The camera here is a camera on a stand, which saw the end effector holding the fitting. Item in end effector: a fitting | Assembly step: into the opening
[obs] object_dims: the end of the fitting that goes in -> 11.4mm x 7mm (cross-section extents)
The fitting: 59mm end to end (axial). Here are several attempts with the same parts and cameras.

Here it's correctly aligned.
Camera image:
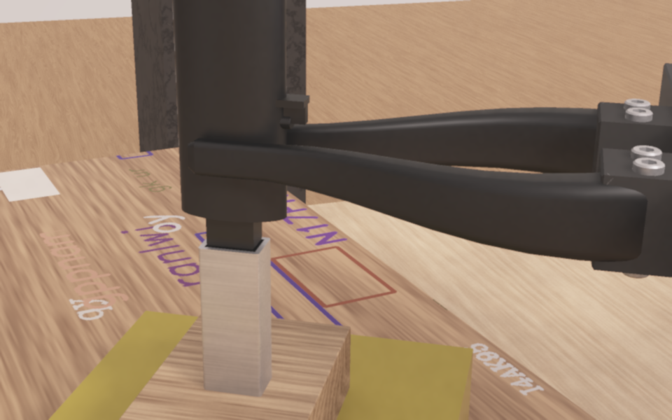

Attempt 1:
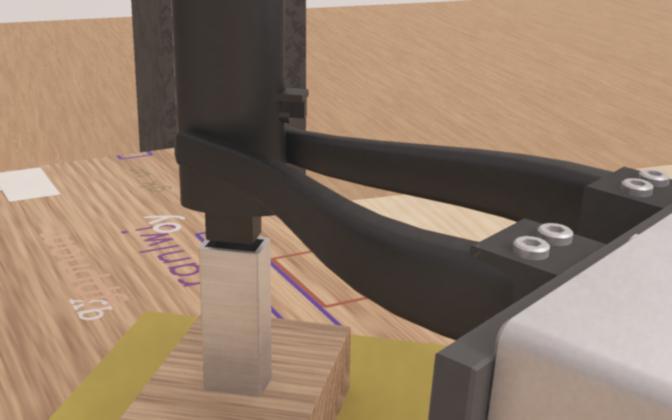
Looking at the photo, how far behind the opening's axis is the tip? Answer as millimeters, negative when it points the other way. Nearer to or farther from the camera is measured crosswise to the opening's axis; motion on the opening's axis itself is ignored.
+0.2
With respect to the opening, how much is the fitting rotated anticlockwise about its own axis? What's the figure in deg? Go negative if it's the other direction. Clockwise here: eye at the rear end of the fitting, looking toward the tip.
0
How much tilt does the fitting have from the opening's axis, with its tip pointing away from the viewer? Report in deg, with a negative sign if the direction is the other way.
0
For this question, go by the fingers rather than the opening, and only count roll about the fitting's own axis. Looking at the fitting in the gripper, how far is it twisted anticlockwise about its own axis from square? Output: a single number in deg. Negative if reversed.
+26
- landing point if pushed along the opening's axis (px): [234, 242]

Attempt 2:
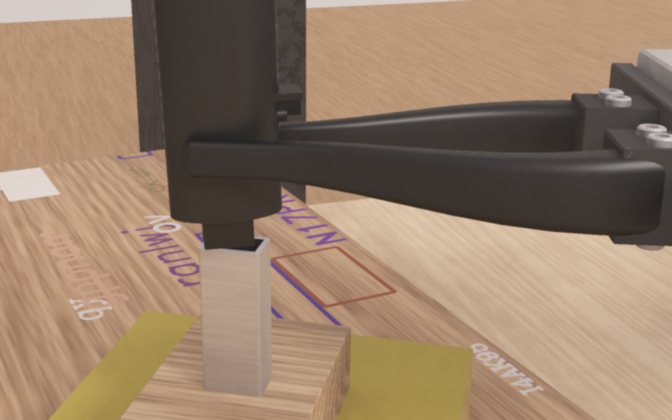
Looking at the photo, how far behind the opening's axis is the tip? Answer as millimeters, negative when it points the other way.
-4.0
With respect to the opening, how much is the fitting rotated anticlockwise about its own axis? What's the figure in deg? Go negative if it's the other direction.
+23
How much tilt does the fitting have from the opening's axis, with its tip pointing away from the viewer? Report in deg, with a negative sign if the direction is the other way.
+5
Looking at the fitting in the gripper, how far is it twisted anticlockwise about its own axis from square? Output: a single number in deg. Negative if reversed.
+13
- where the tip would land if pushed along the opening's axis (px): [228, 249]

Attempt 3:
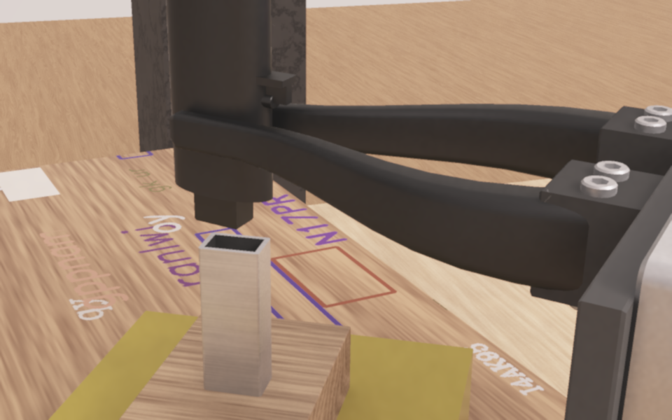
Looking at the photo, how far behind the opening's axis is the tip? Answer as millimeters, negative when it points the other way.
-3.8
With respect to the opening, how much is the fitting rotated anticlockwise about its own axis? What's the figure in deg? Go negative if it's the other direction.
-15
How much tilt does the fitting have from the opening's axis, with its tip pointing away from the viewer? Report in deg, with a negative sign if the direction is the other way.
+2
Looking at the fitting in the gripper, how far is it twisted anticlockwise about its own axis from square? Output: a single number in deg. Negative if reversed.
0
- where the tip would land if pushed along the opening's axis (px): [225, 249]

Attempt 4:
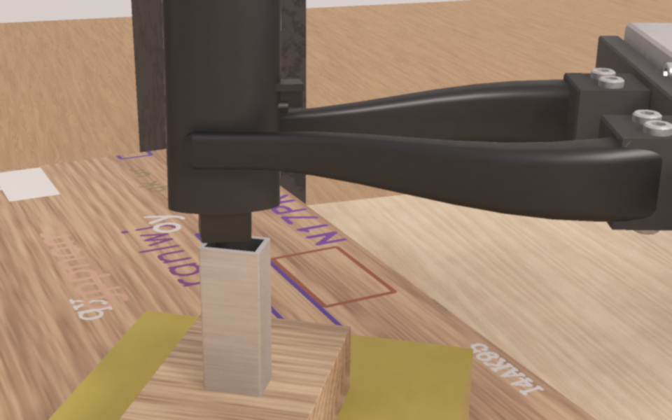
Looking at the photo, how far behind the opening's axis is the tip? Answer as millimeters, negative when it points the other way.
-4.4
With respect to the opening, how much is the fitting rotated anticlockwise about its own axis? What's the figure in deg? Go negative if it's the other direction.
+24
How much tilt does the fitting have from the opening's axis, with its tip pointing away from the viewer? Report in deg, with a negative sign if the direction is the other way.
-2
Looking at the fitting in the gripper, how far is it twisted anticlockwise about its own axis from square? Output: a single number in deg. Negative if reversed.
+12
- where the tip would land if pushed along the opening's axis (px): [225, 250]

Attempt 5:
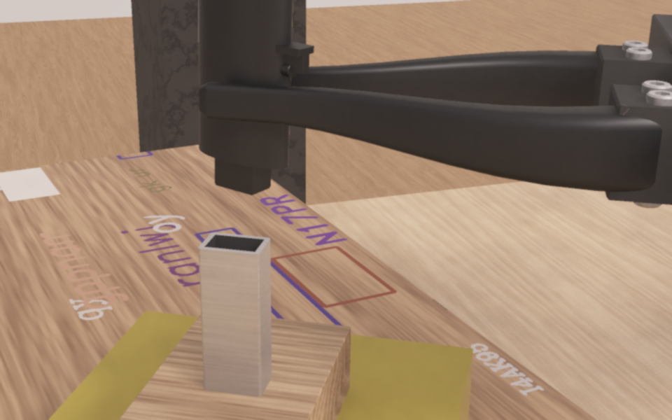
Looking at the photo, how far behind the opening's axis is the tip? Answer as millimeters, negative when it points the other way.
+7.0
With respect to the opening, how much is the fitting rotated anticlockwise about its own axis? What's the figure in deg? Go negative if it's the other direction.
-22
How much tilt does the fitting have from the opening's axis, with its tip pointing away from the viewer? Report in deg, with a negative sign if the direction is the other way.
0
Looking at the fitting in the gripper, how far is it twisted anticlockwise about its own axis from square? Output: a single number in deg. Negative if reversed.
-25
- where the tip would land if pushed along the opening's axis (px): [243, 231]

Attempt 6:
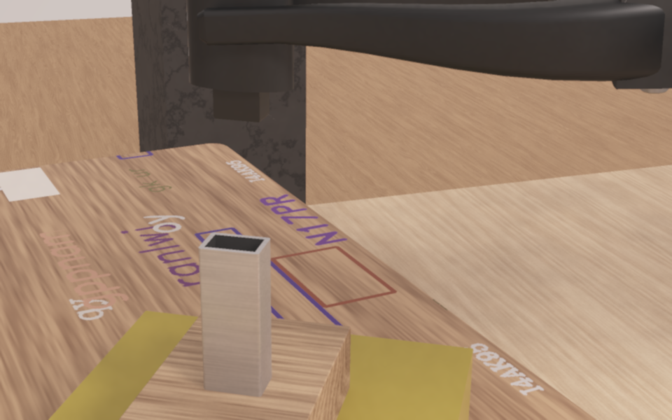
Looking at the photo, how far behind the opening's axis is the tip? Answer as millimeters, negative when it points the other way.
+11.1
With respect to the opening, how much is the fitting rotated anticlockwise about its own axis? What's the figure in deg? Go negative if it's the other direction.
-3
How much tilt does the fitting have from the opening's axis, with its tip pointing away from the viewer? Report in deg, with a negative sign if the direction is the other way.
0
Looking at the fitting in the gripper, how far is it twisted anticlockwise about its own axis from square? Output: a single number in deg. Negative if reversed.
-9
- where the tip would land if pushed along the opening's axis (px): [244, 225]

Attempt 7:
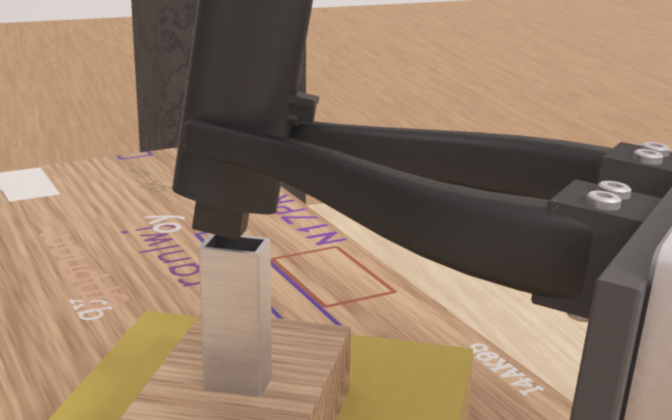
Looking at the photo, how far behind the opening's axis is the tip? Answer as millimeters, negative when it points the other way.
+1.7
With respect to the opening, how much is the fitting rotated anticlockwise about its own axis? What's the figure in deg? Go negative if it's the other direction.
+1
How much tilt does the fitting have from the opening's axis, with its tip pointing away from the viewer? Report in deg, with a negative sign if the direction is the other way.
-2
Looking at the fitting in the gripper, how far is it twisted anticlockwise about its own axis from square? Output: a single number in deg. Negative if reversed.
+16
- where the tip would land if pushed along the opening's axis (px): [219, 240]
